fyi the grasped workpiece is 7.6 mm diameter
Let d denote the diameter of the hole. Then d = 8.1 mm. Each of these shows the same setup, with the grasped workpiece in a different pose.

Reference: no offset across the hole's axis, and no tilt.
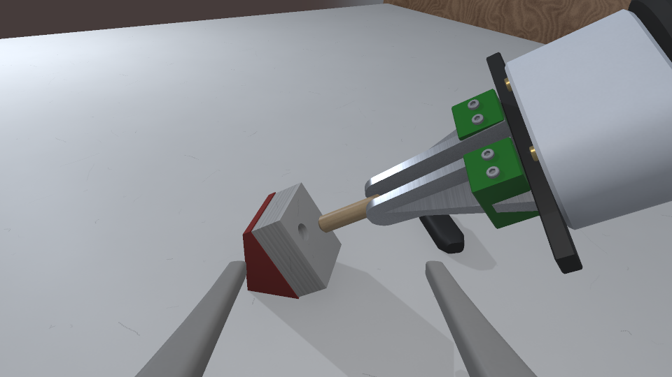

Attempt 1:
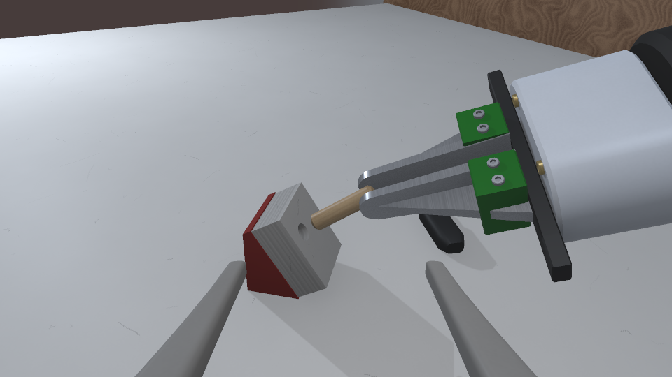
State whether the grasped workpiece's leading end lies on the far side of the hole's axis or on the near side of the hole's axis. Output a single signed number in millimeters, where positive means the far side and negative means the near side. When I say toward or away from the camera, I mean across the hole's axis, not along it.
-2.4
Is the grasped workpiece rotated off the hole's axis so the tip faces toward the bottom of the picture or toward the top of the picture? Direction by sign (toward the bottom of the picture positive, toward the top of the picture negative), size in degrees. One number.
6
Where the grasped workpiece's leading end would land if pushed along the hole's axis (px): (299, 229)
